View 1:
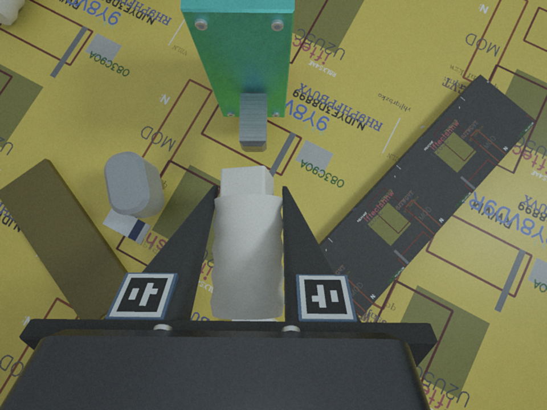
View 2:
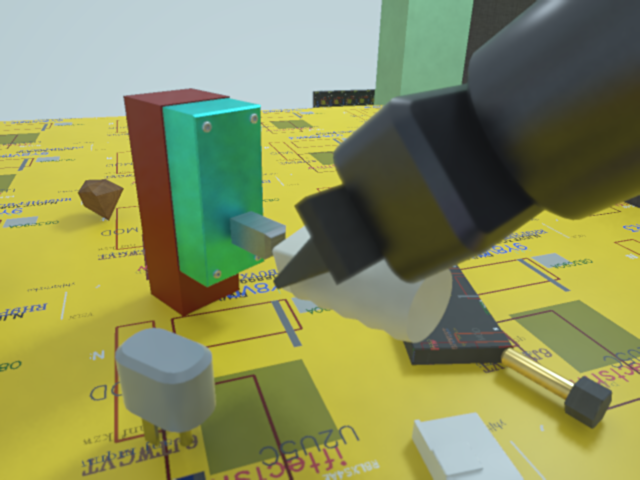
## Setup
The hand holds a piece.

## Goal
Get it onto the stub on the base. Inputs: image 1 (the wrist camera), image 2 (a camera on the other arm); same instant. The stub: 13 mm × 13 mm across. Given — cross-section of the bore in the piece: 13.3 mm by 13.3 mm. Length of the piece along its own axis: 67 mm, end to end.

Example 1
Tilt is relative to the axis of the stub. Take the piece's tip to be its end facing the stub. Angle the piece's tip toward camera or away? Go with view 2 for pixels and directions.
toward

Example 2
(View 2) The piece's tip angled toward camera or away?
away

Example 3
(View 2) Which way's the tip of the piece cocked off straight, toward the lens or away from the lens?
Away

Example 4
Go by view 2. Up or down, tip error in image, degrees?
Down 4.5°

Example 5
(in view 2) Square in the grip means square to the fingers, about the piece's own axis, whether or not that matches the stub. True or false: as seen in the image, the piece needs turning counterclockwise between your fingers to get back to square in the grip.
False

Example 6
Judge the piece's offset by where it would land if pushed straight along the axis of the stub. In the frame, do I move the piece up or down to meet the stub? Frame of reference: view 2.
up

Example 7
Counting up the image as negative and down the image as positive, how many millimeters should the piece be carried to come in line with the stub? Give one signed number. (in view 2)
-3 mm

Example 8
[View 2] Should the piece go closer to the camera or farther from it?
Farther

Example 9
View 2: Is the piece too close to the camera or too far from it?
Too close

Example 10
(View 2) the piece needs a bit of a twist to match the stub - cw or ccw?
cw

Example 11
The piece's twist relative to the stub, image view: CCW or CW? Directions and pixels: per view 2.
CCW
